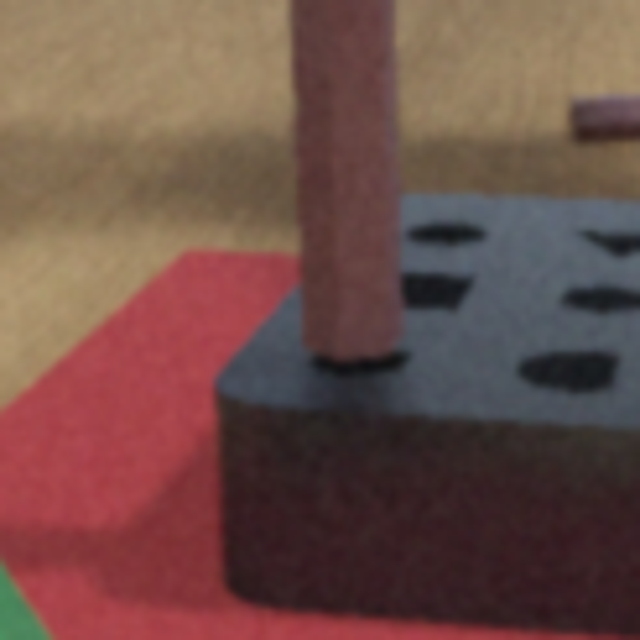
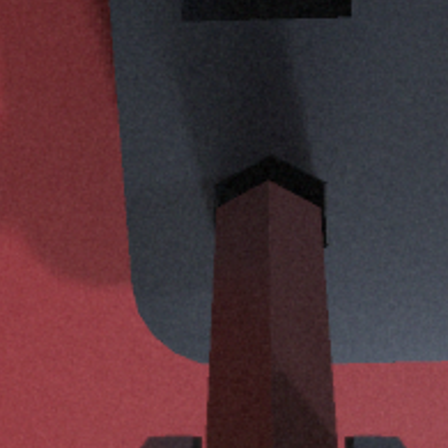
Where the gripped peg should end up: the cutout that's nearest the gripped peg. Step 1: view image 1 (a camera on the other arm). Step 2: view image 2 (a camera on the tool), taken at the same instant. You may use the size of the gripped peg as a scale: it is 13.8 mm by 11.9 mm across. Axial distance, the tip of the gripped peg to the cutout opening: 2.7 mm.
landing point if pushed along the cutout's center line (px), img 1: x=353, y=361
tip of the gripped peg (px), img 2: x=268, y=235
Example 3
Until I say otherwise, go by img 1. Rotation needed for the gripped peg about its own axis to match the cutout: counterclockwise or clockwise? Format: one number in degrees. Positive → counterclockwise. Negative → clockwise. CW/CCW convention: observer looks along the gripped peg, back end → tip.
+1
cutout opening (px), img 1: x=358, y=358
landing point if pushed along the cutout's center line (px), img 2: x=268, y=225
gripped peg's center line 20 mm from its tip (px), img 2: x=269, y=319
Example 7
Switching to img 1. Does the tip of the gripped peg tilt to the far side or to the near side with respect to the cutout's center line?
far side
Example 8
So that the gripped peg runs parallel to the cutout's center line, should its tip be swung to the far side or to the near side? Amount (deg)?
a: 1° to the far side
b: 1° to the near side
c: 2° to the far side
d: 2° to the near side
d
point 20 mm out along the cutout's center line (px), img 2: x=272, y=291
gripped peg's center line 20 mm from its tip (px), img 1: x=348, y=195
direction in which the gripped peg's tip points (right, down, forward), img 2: [-0.01, -0.58, 0.81]
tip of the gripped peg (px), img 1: x=352, y=341
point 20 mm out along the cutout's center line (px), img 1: x=355, y=212
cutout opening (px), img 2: x=271, y=216
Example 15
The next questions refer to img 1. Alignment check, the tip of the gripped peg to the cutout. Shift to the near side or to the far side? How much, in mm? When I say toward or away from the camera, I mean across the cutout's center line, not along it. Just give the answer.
1 mm to the far side
